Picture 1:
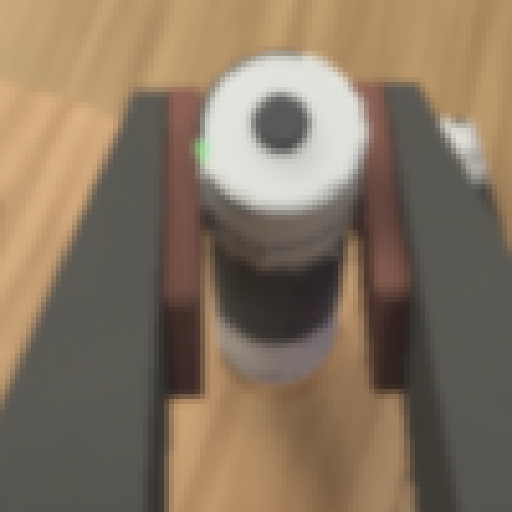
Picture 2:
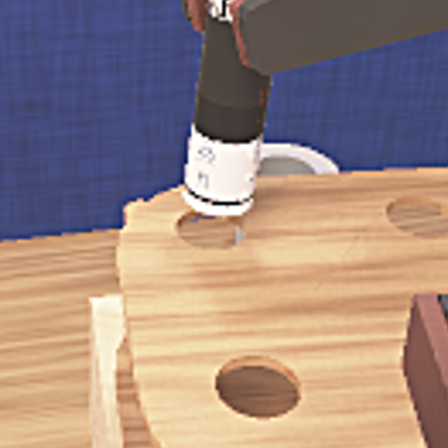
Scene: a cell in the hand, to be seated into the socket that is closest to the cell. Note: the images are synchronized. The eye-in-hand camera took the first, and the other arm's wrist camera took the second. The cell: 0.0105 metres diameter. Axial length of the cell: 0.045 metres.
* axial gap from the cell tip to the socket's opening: 5.4 mm
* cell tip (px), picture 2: [217, 199]
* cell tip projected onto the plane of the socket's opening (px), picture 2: [215, 228]
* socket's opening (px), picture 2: [211, 228]
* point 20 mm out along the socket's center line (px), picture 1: [277, 246]
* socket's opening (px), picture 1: [280, 337]
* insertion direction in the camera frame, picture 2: [-0.02, 0.87, 0.49]
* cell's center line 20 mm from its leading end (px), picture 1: [277, 248]
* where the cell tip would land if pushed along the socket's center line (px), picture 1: [276, 343]
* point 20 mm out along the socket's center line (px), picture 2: [218, 117]
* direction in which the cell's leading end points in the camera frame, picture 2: [-0.09, 0.90, 0.43]
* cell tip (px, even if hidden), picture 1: [275, 321]

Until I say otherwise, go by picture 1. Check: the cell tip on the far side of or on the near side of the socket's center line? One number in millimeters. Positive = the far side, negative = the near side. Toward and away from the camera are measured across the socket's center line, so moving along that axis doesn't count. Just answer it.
-0.6

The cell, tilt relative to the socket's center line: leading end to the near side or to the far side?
far side

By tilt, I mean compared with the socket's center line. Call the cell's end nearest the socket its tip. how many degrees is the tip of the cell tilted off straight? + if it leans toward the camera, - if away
-5°
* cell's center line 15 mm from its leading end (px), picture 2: [230, 112]
